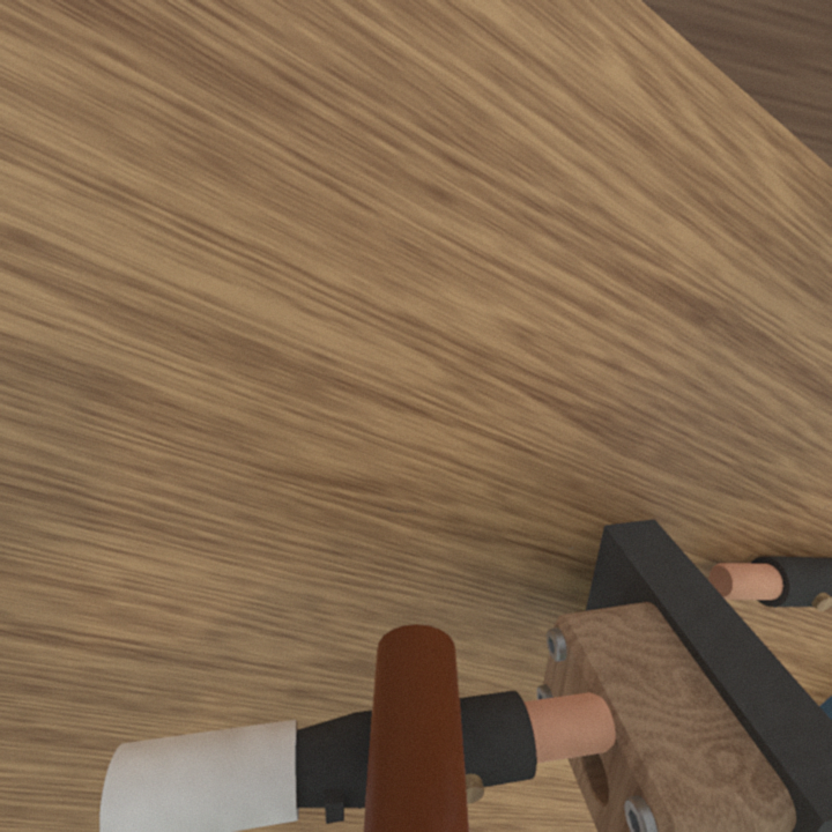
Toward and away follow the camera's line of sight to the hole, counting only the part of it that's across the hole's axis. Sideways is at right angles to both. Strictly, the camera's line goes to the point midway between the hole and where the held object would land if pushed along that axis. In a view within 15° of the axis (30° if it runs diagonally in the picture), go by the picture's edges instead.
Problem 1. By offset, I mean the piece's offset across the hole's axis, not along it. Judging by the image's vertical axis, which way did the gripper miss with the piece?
Up
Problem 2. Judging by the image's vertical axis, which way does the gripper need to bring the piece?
Down
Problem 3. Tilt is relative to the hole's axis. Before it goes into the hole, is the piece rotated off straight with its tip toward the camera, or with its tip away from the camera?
It's rotated with its tip away from the camera.
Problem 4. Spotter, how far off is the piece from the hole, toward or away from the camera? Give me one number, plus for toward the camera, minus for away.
+13.0 mm
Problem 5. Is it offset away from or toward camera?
Toward
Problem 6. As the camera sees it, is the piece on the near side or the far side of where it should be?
the near side
